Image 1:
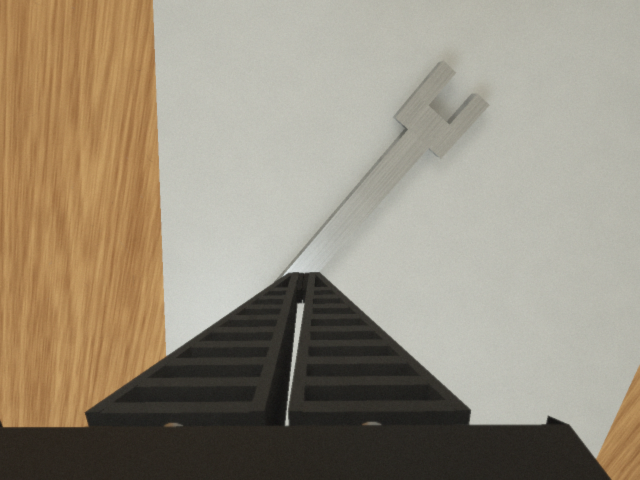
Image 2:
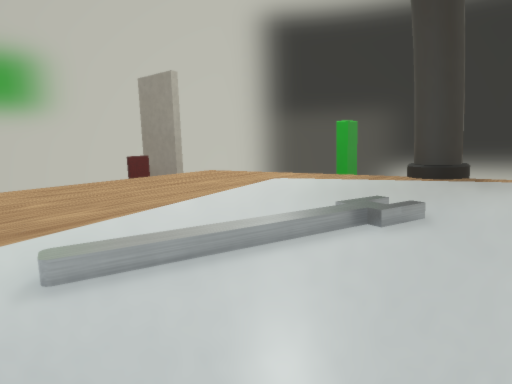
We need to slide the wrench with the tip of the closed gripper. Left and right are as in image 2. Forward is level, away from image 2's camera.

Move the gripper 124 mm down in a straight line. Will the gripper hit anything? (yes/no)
no
